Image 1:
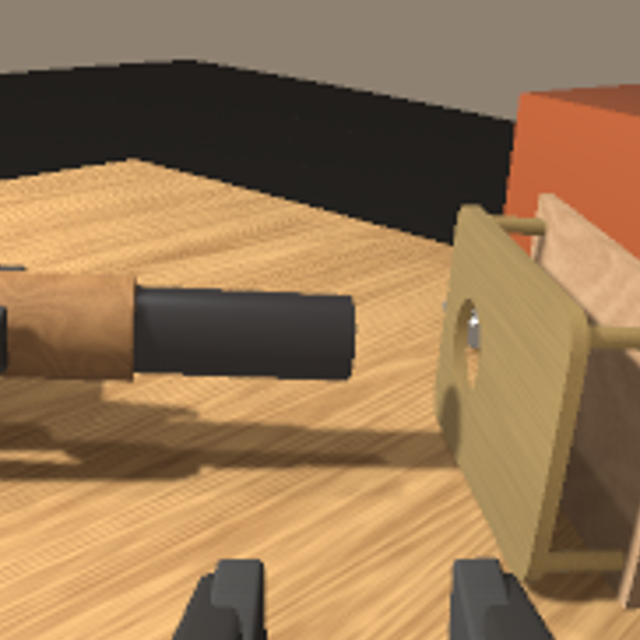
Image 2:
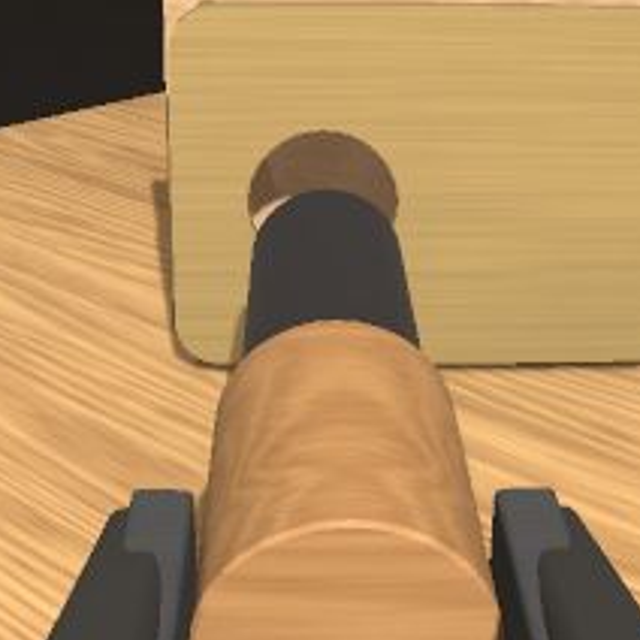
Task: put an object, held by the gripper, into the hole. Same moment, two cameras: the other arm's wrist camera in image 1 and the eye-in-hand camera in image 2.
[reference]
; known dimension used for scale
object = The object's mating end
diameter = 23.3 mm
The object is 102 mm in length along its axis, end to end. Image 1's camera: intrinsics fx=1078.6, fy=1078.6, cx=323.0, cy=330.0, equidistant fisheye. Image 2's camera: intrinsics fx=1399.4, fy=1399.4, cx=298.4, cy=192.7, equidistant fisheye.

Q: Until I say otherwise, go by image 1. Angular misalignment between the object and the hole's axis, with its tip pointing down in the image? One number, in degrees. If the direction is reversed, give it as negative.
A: 0
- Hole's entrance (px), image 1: [466, 347]
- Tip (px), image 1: [348, 338]
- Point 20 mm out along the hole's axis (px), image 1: [395, 344]
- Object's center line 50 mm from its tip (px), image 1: [162, 330]
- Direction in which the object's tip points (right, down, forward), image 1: [0.99, 0.04, 0.14]
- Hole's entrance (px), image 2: [322, 203]
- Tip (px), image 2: [326, 260]
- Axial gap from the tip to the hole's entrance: 33.2 mm
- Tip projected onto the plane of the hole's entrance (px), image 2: [322, 196]
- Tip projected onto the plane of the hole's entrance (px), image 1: [466, 343]
